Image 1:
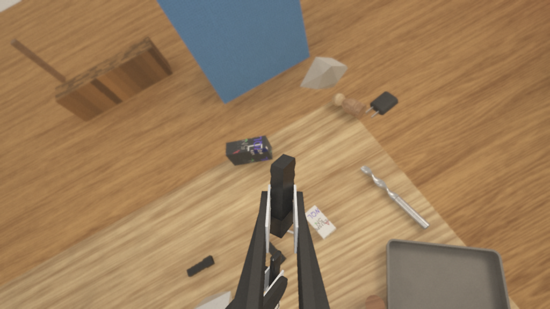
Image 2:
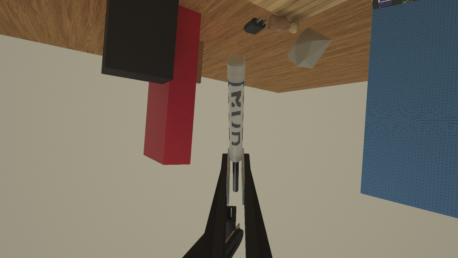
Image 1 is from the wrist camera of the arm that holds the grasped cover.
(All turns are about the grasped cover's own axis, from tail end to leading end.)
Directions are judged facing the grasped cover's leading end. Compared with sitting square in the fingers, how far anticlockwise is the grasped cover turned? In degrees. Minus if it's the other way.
30
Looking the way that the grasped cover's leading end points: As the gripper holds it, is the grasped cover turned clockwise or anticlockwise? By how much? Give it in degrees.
clockwise, 30°
